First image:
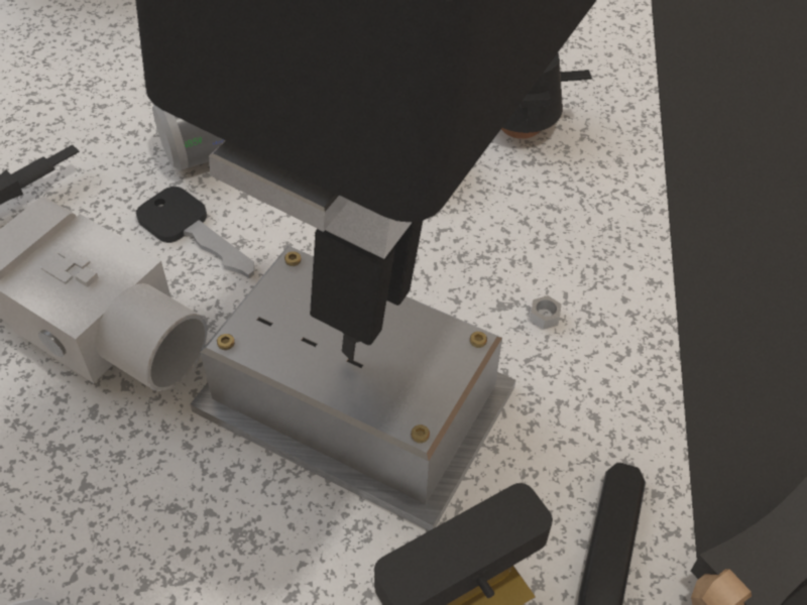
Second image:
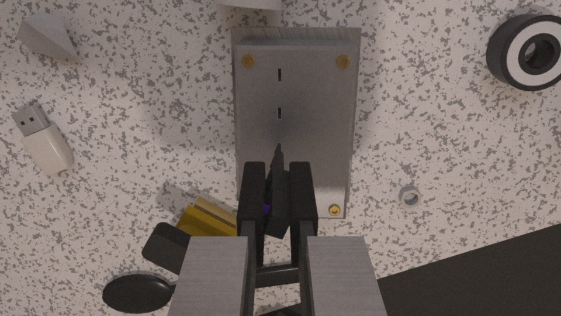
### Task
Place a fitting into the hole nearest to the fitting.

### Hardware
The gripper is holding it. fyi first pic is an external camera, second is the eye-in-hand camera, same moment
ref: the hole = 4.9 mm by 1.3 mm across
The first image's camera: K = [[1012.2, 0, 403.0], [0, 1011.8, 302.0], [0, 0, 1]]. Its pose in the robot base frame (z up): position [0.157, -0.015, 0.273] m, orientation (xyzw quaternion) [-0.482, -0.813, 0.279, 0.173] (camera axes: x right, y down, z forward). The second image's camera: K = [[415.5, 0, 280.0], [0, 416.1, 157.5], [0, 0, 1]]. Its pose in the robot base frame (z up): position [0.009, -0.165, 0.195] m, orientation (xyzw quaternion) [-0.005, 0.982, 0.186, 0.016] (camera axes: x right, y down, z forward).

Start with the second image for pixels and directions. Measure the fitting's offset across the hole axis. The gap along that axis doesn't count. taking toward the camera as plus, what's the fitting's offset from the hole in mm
+2.0 mm
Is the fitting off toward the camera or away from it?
toward
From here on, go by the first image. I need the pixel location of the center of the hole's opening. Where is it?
(355, 363)
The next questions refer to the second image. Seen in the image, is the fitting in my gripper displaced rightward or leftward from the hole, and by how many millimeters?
Leftward, 0.8 mm
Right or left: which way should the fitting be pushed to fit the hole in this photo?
It should be pushed to the right.
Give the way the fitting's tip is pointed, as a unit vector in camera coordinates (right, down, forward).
[-0.01, -0.45, 0.89]
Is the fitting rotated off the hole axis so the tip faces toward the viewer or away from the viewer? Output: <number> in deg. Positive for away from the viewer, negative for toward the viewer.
-5
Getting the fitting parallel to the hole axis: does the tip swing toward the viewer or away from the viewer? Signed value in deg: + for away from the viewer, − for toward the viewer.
5
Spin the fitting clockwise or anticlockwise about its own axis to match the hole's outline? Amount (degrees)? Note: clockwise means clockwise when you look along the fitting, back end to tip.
21 degrees anticlockwise
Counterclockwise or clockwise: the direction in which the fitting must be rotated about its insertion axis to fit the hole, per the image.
counterclockwise
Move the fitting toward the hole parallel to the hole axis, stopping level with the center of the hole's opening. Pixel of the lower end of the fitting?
(277, 145)
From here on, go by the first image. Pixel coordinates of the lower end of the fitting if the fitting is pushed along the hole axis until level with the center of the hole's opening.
(347, 361)
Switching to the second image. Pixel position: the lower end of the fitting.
(277, 147)
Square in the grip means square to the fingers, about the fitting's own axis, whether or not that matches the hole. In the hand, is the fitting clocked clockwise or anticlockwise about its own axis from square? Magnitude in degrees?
21 degrees clockwise
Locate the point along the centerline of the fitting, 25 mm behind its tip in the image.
(277, 177)
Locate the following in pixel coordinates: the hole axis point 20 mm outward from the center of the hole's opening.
(277, 168)
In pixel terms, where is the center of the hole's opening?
(279, 149)
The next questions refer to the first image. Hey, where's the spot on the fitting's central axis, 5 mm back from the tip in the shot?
(348, 345)
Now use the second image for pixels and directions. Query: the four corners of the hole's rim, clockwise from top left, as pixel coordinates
(277, 144), (280, 144), (280, 155), (277, 155)
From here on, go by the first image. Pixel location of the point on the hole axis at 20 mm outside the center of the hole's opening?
(353, 321)
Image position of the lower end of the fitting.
(347, 355)
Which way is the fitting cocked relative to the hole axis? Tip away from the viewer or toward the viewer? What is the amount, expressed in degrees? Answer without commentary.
1 degree away
